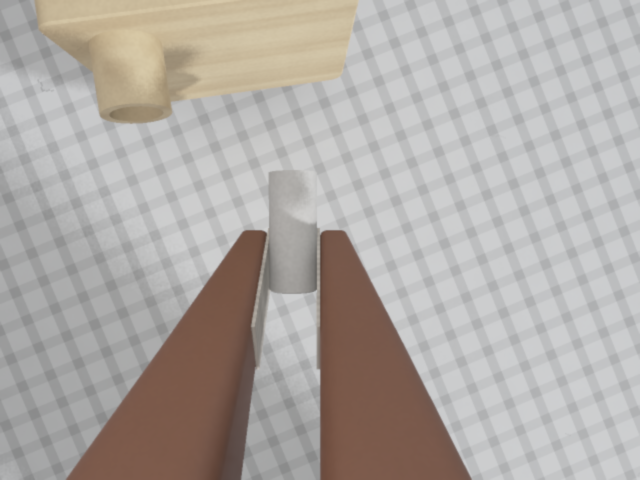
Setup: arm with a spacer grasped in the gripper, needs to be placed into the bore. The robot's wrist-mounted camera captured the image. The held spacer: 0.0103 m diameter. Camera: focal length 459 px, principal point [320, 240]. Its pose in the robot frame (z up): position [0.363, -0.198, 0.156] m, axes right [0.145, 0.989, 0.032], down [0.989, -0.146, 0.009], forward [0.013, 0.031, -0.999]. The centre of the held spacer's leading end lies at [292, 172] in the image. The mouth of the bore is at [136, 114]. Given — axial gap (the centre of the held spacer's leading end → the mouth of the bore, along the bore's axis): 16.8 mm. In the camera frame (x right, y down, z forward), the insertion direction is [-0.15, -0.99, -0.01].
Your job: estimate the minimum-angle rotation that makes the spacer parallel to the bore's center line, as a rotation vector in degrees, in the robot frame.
[0, -2, 8]
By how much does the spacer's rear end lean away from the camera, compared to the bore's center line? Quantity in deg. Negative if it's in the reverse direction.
+3
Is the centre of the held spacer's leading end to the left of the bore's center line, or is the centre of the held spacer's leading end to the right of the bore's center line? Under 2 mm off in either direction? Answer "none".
right
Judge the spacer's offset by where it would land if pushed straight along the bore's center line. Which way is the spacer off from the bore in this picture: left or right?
right
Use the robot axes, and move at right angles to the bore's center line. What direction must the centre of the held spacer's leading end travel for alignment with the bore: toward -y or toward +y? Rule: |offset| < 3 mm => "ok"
-y
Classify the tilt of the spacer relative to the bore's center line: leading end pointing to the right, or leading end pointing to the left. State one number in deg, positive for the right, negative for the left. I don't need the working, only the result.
+8
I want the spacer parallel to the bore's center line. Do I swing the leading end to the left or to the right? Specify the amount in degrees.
left, 8°
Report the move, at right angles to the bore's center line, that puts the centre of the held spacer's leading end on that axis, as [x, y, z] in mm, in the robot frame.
[0.0, -30.6, 0.1]
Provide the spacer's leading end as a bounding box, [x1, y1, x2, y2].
[268, 170, 316, 175]
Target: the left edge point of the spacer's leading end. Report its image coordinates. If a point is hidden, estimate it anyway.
[268, 172]
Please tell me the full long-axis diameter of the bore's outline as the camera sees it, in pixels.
54 px
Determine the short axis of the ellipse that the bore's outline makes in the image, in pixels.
15 px
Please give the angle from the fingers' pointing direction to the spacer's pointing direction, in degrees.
58°
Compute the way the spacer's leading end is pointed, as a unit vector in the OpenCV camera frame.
[-0.01, -1.00, -0.04]
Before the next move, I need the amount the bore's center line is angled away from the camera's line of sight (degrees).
73°
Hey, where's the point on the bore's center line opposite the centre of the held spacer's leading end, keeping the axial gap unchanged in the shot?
[148, 193]
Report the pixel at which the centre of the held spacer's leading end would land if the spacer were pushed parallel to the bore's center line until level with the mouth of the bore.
[281, 94]
